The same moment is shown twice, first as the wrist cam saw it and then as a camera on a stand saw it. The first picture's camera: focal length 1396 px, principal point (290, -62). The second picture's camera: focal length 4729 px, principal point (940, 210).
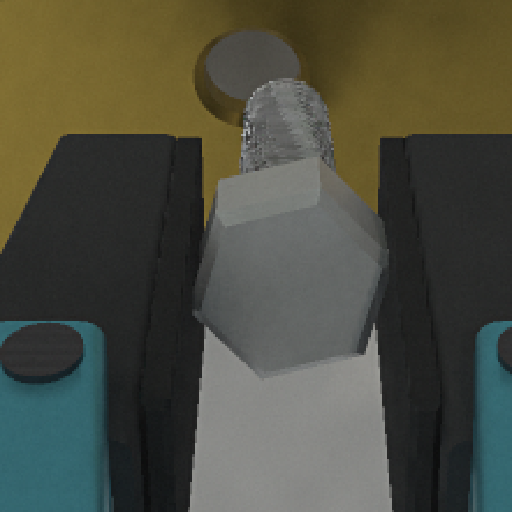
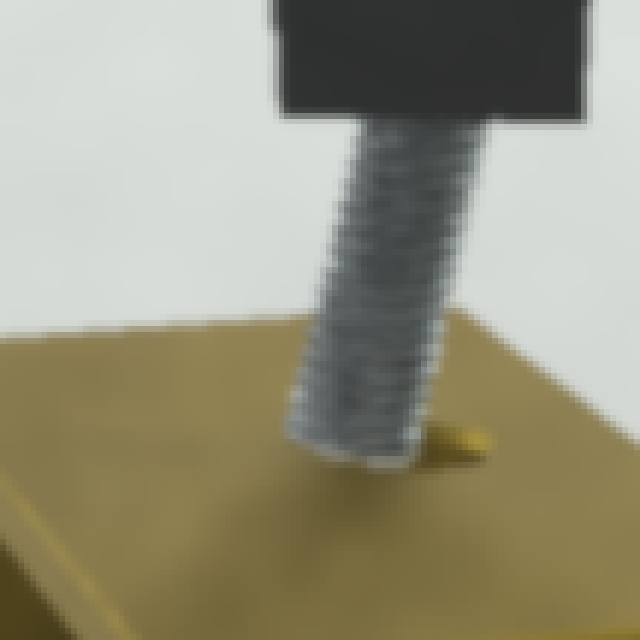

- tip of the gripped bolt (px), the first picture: (286, 117)
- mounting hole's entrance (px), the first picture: (251, 78)
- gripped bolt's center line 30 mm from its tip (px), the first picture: (289, 252)
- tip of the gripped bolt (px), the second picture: (349, 446)
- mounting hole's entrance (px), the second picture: (410, 447)
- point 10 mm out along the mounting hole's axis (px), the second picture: (409, 280)
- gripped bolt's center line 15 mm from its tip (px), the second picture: (406, 198)
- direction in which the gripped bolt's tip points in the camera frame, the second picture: [-0.24, 0.95, 0.18]
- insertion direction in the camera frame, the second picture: [-0.02, 0.98, 0.21]
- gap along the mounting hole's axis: 1.0 mm
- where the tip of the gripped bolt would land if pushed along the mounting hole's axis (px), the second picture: (349, 462)
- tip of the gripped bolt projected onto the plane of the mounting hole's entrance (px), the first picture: (286, 112)
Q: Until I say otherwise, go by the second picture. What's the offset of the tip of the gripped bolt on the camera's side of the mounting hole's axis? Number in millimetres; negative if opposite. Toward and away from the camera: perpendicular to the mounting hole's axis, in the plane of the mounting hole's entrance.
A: 3.3
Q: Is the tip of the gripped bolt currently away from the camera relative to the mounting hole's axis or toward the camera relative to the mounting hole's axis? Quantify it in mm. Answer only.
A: toward, 3.3 mm
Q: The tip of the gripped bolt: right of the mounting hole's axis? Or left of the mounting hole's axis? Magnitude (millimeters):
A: left, 3.5 mm
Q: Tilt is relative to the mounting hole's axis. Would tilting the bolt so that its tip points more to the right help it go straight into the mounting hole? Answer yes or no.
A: yes
